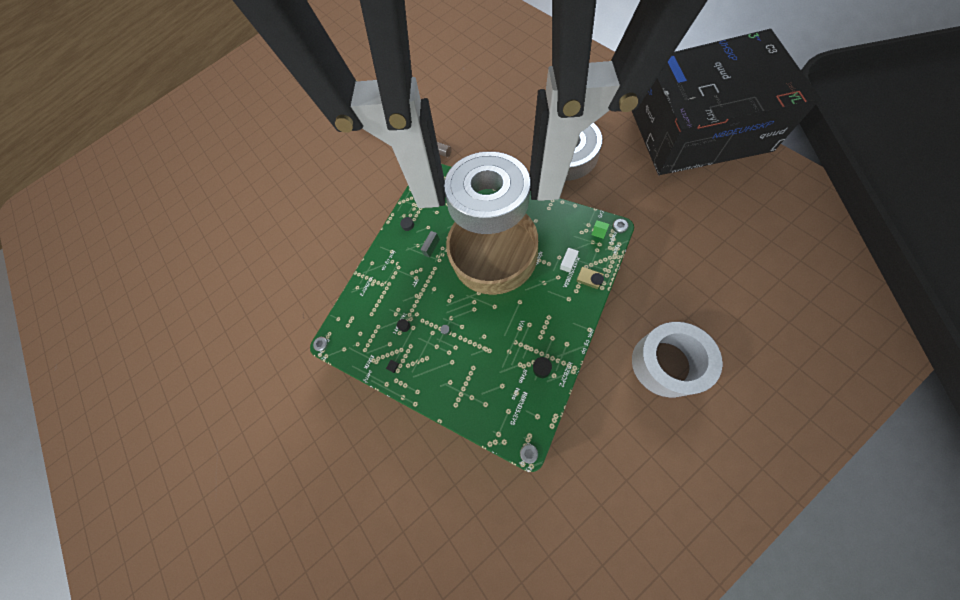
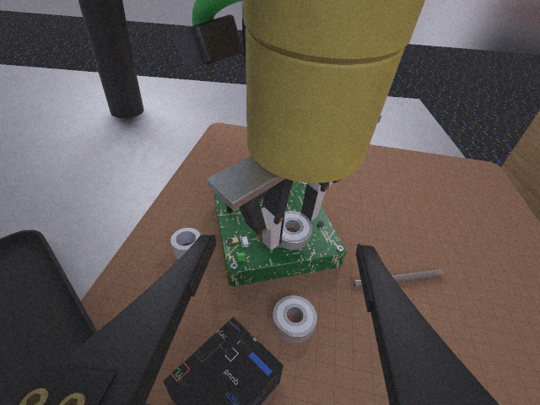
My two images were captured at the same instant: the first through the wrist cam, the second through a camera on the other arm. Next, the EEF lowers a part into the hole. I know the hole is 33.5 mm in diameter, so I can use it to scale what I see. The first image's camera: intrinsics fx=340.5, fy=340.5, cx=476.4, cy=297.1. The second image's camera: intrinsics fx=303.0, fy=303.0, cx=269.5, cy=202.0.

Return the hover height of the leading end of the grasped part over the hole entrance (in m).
0.0022 m

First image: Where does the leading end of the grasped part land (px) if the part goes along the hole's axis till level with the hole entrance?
(488, 204)

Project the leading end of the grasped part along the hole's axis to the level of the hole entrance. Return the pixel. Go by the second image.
(291, 235)

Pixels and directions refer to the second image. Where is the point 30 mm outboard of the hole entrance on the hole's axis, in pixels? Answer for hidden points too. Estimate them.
(279, 197)

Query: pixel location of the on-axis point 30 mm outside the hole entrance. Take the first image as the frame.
(480, 192)

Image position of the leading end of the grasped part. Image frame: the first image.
(487, 200)

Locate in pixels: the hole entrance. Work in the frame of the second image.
(276, 223)

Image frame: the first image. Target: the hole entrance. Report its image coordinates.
(491, 241)

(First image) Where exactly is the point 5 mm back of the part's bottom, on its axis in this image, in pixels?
(487, 191)

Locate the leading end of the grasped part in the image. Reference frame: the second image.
(291, 233)

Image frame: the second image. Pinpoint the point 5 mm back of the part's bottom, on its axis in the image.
(292, 229)

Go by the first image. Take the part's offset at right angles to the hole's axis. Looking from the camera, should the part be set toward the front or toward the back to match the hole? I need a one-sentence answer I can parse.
It should be set toward the front.

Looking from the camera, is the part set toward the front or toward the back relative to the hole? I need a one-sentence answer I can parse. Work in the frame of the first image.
It is set toward the back.

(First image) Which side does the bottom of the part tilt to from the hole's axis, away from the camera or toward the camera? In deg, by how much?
toward, 4 deg

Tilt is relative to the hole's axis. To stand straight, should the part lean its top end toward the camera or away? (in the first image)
toward

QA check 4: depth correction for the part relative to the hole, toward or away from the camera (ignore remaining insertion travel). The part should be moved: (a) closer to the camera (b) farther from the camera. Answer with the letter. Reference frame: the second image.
b

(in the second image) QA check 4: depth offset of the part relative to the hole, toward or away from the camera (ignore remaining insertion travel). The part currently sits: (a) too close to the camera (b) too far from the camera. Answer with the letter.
a

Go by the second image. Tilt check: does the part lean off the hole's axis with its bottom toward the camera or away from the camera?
away

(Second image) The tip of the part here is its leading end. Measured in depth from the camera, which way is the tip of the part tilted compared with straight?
Away from the camera
